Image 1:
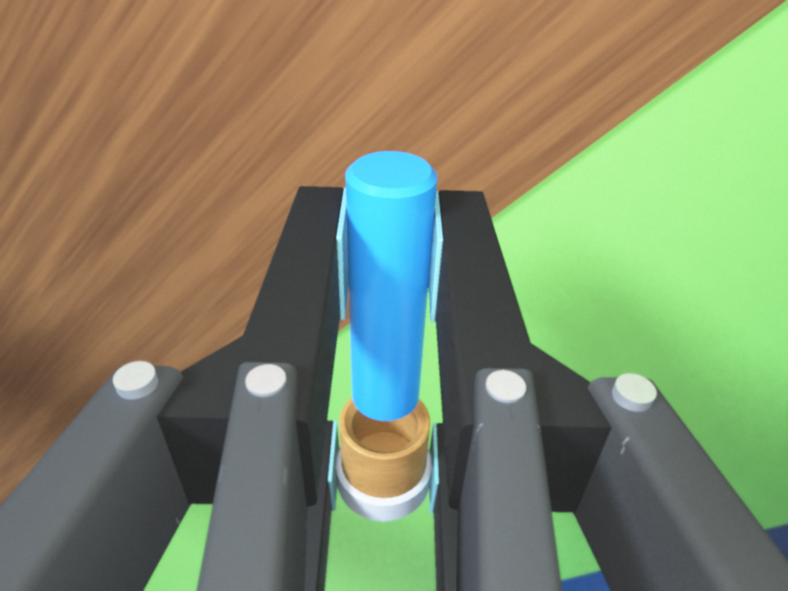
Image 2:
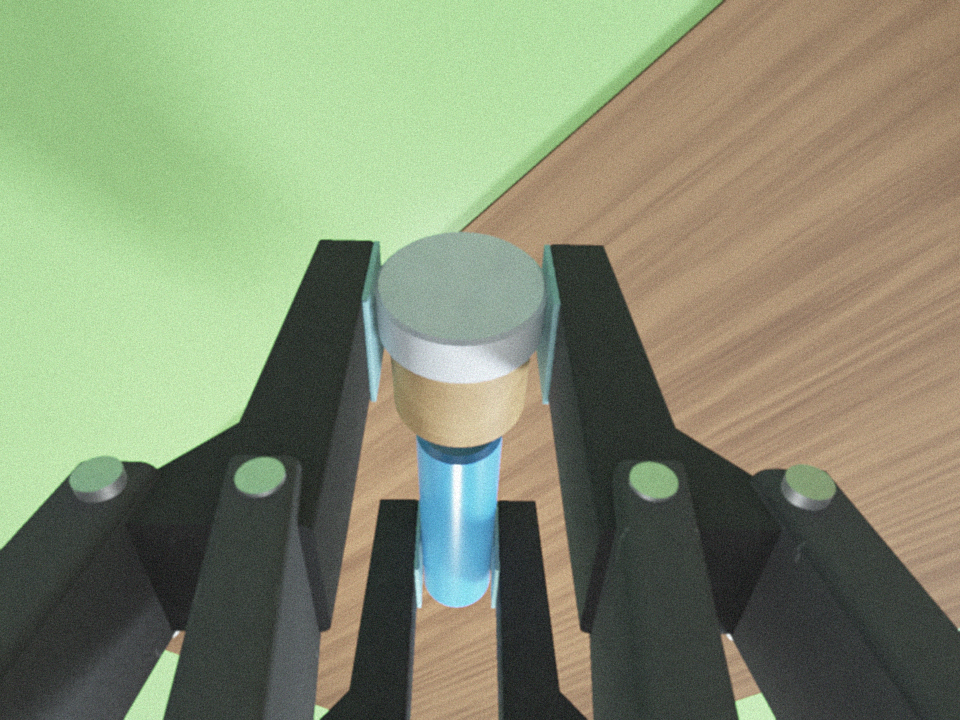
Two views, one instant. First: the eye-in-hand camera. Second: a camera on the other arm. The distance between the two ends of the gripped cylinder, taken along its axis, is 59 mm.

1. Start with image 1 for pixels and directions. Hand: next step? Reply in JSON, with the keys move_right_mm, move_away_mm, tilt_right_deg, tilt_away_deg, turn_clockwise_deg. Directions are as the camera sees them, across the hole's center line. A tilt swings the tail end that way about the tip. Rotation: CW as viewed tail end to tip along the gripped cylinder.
{"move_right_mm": 0.0, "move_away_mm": 0.0, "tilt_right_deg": 0, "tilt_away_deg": 0, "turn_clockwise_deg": 0}
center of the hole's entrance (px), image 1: (385, 419)
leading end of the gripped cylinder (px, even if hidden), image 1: (385, 396)
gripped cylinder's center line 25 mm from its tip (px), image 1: (387, 318)
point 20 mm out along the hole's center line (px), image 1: (386, 362)
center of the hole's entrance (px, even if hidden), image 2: (459, 395)
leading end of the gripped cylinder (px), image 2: (459, 425)
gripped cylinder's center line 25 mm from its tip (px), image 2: (458, 500)
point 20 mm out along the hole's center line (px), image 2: (458, 463)
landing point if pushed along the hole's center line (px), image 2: (459, 395)
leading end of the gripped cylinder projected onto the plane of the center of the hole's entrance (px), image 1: (385, 419)
